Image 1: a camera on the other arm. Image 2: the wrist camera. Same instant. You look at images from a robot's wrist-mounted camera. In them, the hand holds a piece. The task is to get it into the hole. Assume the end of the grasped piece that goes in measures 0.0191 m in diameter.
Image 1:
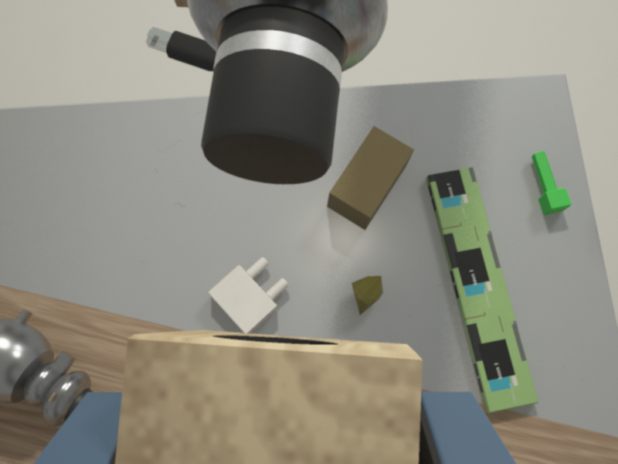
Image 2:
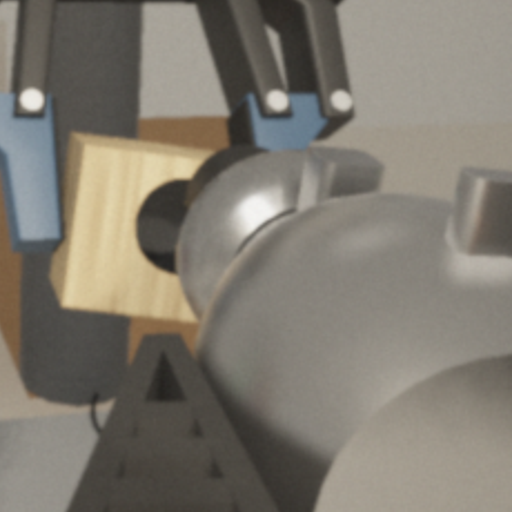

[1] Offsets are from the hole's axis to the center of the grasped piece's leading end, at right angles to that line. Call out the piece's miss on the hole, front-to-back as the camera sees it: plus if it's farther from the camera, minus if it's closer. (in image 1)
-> -10.6 mm
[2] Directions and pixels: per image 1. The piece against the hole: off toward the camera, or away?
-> toward the camera
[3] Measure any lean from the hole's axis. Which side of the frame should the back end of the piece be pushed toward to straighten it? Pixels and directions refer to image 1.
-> Left
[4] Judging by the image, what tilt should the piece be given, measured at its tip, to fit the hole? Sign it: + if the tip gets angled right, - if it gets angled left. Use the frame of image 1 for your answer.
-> 3°
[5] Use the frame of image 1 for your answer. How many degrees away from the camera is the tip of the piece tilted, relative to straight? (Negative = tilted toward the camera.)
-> -8°
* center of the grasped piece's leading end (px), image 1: x=265, y=161
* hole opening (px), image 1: x=275, y=339
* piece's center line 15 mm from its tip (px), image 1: x=278, y=70
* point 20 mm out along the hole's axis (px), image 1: x=284, y=214
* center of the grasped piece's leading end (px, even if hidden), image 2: x=240, y=197
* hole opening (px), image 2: x=183, y=226
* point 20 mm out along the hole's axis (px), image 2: x=212, y=251
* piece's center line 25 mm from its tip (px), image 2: x=286, y=254
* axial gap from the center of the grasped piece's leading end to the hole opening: 25.8 mm
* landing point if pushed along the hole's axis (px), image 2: x=198, y=173
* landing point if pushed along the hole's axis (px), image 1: x=252, y=341
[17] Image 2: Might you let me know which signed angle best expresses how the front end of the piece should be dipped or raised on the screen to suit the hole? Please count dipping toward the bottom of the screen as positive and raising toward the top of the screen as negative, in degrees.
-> +9°
